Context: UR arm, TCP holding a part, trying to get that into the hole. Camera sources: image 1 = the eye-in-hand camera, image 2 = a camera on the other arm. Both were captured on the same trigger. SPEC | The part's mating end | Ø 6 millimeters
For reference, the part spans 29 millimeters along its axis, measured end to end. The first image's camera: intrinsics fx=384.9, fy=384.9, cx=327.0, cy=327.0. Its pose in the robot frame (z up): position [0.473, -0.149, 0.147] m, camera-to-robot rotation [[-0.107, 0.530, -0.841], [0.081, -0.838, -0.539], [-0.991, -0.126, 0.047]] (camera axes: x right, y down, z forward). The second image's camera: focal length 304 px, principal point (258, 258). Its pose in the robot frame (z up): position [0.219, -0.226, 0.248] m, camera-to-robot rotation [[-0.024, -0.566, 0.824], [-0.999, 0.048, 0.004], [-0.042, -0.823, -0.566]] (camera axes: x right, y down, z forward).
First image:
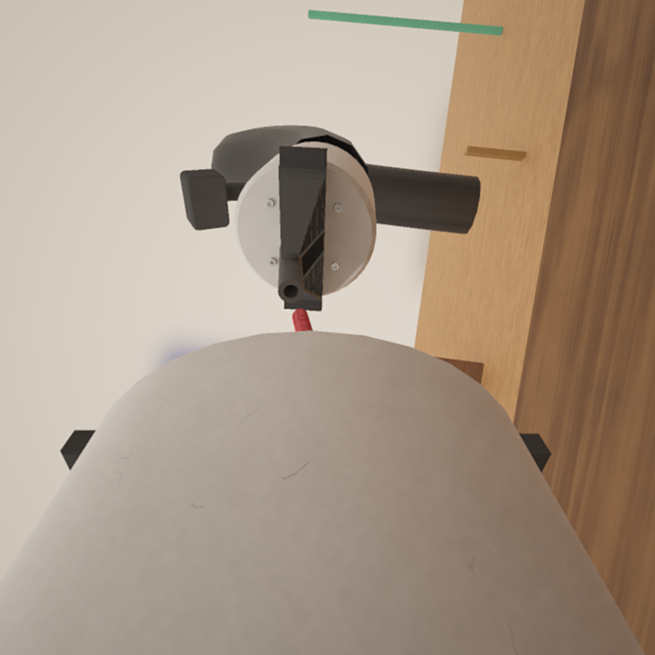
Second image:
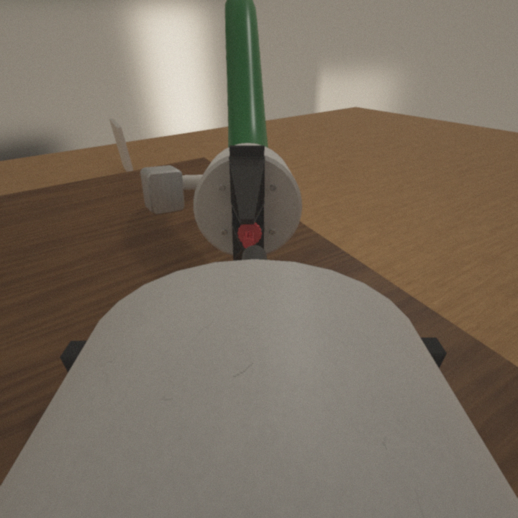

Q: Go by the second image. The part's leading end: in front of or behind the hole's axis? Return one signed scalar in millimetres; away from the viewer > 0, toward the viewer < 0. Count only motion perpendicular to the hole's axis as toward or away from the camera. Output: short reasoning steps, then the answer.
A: The second image: leading end at (248, 243), hole at (254, 256)
The first image: leading end at (299, 315), hole at (291, 291)
Let g be the gap along the axis, d the offset away from the second image's camera, and s the offset to the right in the second image
s ≈ -3.3 mm
In the second image it looks 6.9 mm out along the axis: 0.39 g - 0.92 d - 0.03 s = 6.9
In the first image it looks 8.6 mm out along the axis: 0.46 g - 0.03 d + 0.88 s = 8.6
Solving: g = 25.2 mm, d = 3.3 mm
Answer: +3.3

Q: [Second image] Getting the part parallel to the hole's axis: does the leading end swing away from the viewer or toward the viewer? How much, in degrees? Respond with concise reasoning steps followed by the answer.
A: Leading end at (248, 243)
20 mm back along its center line: (249, 235)
If it were straight, that would be at (248, 231)
The difference has a component of 3.8 px away from the viewer
At about 1.61 px/mm, that's 3.8 / 1.61 = 2.4 mm
Its rear end leans asin(2.4 / 20) = 7° that way, so its leading end points toward the viewer
Answer: Away, 7 degrees
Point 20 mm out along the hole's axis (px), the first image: (291, 316)
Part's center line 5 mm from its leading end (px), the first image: (301, 323)
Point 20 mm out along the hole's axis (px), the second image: (254, 241)
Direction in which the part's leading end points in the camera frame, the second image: [0.00, 0.28, -0.96]
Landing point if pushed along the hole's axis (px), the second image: (247, 262)
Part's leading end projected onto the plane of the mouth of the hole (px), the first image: (298, 284)

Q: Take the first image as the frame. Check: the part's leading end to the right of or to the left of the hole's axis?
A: Right

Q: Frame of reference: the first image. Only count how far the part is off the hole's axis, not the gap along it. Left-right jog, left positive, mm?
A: 3.0 mm
